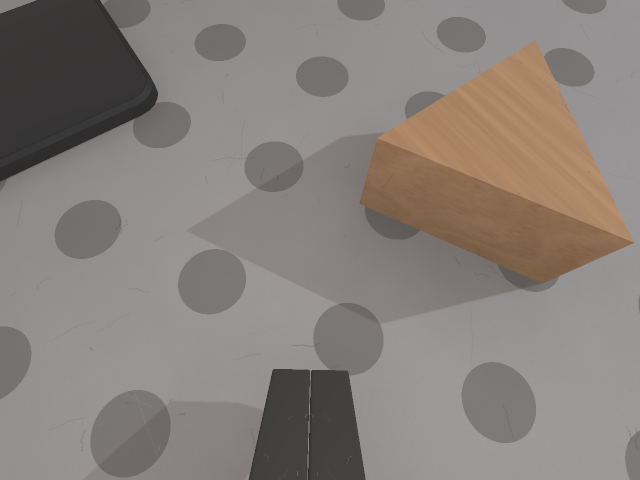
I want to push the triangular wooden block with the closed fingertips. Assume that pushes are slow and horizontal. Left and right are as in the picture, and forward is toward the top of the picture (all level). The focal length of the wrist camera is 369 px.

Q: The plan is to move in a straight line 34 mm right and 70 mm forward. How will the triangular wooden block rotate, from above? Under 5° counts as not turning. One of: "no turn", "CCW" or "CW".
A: CW

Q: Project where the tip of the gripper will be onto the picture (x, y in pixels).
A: (419, 148)
